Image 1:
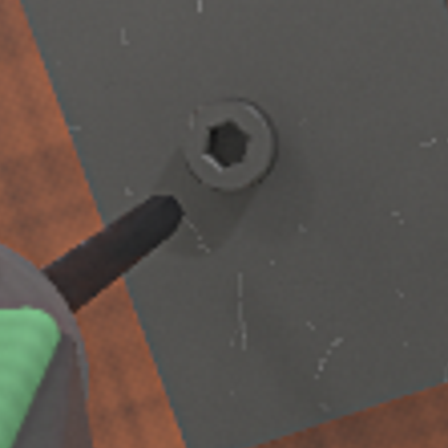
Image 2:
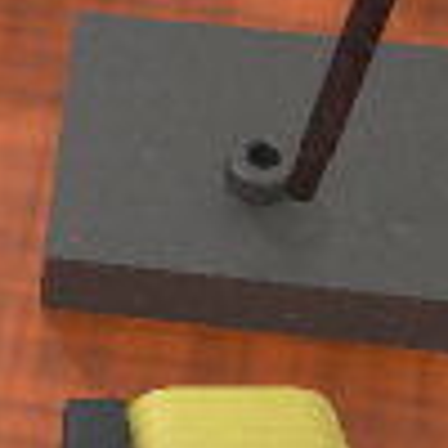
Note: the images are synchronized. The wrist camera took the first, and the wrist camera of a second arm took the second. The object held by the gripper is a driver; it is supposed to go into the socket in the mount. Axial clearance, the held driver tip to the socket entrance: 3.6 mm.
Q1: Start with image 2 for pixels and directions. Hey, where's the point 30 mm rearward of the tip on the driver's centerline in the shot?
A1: (355, 49)

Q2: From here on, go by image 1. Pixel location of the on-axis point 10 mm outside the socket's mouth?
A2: (211, 150)

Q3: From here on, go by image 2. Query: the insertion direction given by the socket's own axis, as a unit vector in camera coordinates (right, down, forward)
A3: [0.02, 0.51, 0.86]

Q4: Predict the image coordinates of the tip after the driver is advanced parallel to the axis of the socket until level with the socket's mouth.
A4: (295, 206)

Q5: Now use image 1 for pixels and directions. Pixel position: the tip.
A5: (164, 213)

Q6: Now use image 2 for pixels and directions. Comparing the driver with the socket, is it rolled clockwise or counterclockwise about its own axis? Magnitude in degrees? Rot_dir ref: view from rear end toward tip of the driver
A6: clockwise, 16°

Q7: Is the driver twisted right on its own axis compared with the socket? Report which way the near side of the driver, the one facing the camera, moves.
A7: no

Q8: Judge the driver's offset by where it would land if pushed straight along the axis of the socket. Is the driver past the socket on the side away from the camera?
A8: No

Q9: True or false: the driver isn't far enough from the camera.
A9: True

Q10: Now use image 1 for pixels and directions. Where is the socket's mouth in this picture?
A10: (226, 146)

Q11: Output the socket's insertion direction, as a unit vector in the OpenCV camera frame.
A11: [0.05, -0.20, 0.98]

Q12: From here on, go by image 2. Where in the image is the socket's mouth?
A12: (264, 154)

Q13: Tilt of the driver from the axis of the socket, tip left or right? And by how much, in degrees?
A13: left, 3°

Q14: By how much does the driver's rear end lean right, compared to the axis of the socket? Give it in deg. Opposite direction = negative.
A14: +3

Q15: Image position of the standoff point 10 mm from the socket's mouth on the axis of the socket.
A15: (275, 109)

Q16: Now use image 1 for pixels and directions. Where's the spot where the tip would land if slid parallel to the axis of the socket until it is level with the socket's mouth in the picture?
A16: (171, 210)

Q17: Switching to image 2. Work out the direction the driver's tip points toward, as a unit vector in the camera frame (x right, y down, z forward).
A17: [-0.03, 0.49, 0.87]

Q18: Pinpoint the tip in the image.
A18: (300, 190)
